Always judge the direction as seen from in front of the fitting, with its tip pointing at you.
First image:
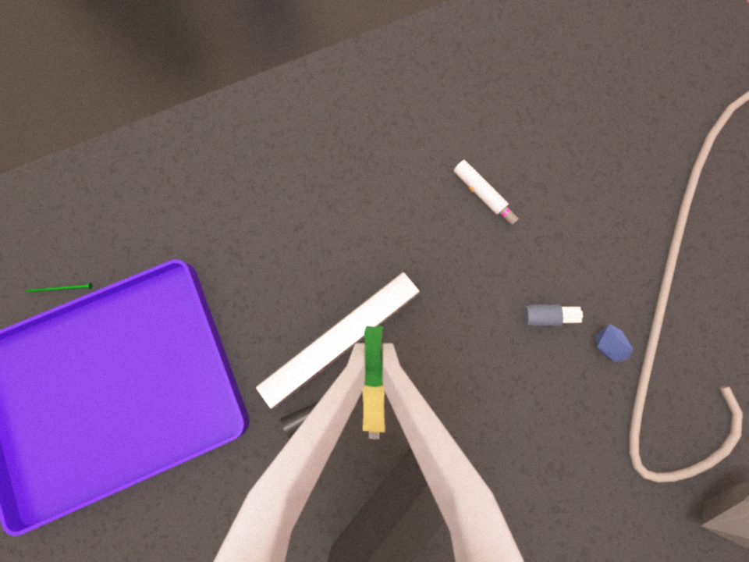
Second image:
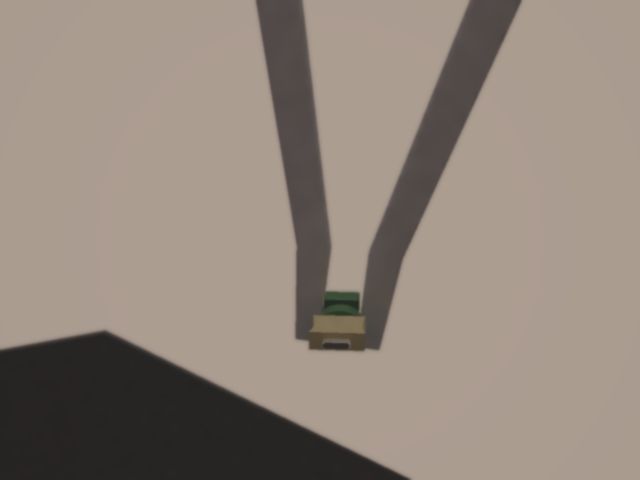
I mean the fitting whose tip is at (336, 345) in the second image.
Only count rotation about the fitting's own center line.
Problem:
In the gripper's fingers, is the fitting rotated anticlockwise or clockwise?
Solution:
Anticlockwise
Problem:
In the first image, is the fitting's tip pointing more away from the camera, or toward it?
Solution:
Away
